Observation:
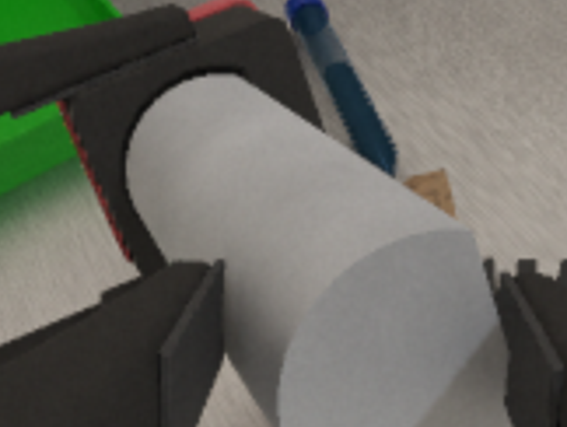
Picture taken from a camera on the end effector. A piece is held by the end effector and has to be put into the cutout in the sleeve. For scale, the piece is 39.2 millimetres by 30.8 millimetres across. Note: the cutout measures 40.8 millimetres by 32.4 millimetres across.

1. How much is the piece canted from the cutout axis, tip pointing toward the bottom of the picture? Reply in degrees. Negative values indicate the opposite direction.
-1
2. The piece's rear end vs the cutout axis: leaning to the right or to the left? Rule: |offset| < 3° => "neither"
neither
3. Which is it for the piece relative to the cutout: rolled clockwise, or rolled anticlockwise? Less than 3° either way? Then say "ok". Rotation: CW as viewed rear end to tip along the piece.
ok
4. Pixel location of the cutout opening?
[217, 162]
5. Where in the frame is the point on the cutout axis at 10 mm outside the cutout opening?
[229, 173]
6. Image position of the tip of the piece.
[216, 165]
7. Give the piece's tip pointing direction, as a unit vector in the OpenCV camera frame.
[-0.36, -0.24, 0.90]
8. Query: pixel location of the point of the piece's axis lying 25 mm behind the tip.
[248, 198]
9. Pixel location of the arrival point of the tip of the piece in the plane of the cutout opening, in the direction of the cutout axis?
[213, 162]
